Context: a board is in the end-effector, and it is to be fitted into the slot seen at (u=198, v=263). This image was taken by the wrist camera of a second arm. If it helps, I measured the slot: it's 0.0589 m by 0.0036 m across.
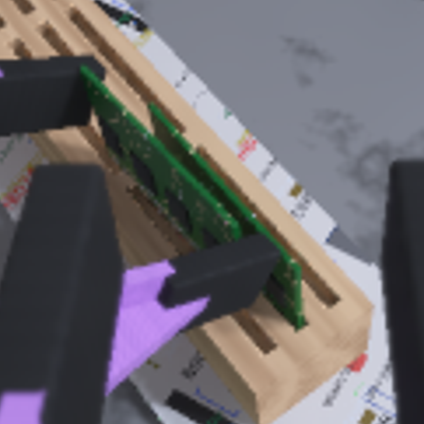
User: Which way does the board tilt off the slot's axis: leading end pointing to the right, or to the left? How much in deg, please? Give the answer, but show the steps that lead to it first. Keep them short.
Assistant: Leading end at [176, 224]
30 mm back along its center line: [156, 150]
If it were straight, that would be at [158, 154]
The difference has a component of 0.9 px to the left
At about 4.63 px/mm, that's 0.9 / 4.63 = 0.2 mm
Its top leans asin(0.2 / 30) = 0° that way
Answer: 0 degrees
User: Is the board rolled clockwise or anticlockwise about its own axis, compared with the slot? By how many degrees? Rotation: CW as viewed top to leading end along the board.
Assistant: 2 degrees anticlockwise
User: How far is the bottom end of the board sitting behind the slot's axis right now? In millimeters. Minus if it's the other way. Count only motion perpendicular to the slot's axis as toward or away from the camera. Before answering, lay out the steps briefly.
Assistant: Leading end at [176, 224], slot at [198, 263]
Gap along the axis ≈ 5.6 mm
Pushed straight in, it lands at [179, 235]
Its miss has a component of 32.0 px away from the viewer
Scale that way ≈ 3.47 px/mm
Offset = 32.0 / 3.47 = 9.2 mm
Answer: +9.2
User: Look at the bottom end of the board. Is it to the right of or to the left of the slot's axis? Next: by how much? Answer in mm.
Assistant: 2.9 mm left
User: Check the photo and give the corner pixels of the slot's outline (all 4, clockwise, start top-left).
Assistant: [127, 189], [138, 182], [276, 345], [264, 354]
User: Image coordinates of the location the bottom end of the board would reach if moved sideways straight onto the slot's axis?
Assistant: [195, 252]
